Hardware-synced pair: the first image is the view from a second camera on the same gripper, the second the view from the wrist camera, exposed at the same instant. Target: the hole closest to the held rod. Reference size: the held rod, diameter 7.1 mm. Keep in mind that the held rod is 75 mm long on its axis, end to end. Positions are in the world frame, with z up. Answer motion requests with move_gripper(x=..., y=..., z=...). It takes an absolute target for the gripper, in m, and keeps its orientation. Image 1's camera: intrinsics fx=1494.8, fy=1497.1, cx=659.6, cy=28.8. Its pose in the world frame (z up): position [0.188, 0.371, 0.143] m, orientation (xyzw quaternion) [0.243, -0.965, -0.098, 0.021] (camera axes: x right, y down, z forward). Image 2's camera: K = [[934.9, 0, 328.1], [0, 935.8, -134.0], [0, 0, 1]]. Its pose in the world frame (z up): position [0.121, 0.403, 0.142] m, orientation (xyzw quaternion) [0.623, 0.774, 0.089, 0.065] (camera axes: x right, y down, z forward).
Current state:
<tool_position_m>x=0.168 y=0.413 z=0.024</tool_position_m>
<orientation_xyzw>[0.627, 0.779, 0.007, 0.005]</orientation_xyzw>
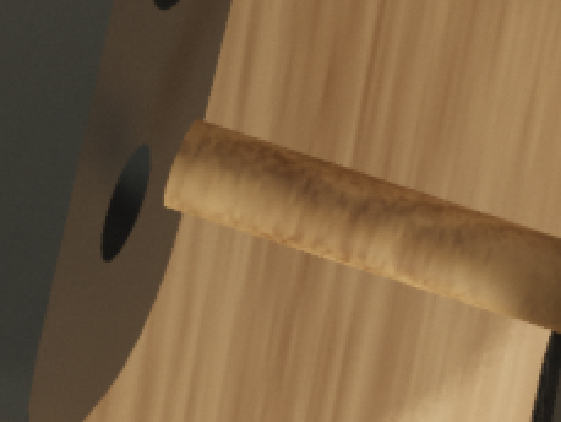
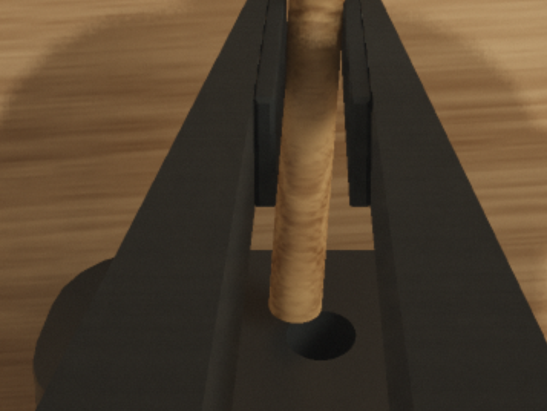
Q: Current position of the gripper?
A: x=0.168 y=0.413 z=0.024

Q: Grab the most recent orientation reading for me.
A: [0.627, 0.779, 0.007, 0.005]

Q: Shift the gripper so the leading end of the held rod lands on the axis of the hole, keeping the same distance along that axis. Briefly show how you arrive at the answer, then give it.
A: Now at x=0.168 y=0.413 z=0.024
Move by x=-0.001 y=0.003 z=0.002
x: 0.168 - 0.001 = 0.167
y: 0.413 + 0.003 = 0.416
z: 0.024 + 0.002 = 0.026
Final answer: move_gripper(x=0.167, y=0.416, z=0.026)
